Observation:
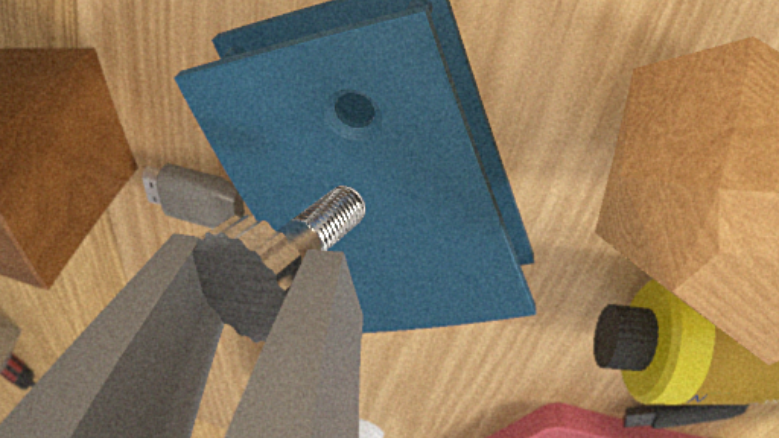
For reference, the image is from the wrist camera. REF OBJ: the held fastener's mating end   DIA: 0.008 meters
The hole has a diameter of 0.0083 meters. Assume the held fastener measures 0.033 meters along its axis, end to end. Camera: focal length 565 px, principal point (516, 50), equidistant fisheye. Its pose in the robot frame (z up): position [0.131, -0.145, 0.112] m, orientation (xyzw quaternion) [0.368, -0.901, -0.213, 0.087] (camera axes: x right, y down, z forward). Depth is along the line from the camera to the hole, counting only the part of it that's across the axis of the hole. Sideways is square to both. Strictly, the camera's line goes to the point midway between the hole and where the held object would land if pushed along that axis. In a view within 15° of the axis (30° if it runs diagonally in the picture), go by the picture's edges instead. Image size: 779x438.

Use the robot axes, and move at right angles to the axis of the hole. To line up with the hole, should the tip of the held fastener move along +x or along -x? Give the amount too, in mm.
9 mm +x
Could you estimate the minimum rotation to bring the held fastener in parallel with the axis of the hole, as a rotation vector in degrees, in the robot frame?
[-1, -22, 0]
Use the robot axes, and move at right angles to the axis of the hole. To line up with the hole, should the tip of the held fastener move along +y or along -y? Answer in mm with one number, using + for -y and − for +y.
+8
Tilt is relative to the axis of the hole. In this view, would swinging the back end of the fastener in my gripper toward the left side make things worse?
Yes
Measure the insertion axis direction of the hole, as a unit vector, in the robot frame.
[0.00, 0.00, -1.00]
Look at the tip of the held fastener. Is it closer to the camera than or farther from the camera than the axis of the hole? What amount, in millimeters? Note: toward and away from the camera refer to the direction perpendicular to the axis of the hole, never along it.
11 mm farther
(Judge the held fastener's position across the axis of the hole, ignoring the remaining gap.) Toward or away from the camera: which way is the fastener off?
Away from the camera
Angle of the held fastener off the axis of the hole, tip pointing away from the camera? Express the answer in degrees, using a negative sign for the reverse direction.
+8
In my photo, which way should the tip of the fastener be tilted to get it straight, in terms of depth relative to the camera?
Toward the camera
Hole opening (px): (352, 115)
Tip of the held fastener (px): (348, 203)
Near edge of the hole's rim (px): (358, 99)
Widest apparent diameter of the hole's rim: 42 px
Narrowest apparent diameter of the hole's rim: 33 px
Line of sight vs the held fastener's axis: 41°
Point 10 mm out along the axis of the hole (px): (339, 145)
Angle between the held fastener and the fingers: 22°
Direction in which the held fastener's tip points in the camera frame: [0.25, -0.17, 0.95]
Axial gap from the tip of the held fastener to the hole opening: 12 mm
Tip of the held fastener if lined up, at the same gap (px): (336, 153)
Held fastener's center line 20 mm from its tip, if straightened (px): (322, 283)
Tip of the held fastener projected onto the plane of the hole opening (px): (362, 164)
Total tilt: 22°
